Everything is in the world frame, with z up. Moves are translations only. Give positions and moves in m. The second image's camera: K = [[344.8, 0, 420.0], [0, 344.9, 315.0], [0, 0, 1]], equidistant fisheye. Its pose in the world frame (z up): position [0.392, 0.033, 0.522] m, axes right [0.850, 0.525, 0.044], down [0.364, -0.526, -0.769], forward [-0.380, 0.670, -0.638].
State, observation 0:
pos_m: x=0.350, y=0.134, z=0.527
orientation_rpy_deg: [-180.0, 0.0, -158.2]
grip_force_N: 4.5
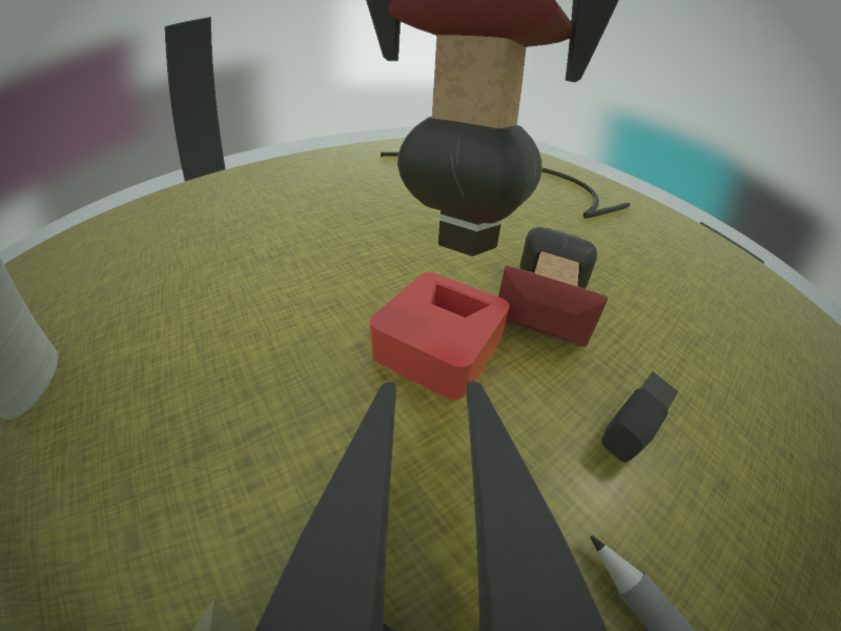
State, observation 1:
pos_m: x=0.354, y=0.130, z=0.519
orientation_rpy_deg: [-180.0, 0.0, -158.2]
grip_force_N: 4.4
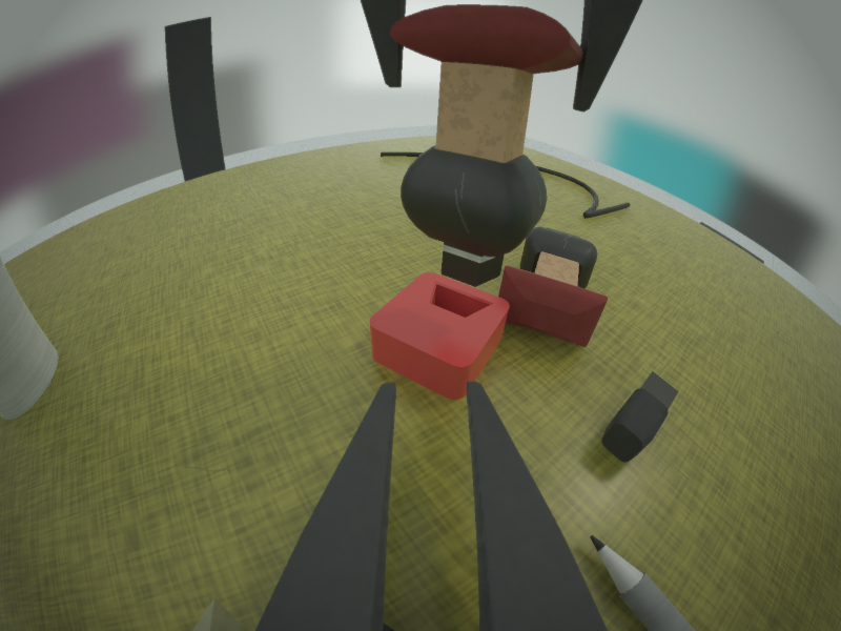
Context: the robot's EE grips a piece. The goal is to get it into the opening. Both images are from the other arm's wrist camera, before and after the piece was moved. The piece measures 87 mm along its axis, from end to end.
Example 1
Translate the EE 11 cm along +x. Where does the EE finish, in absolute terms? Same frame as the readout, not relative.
x=0.464, y=0.130, z=0.519
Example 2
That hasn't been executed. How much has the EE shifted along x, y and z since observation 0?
x=0.004, y=-0.004, z=-0.008
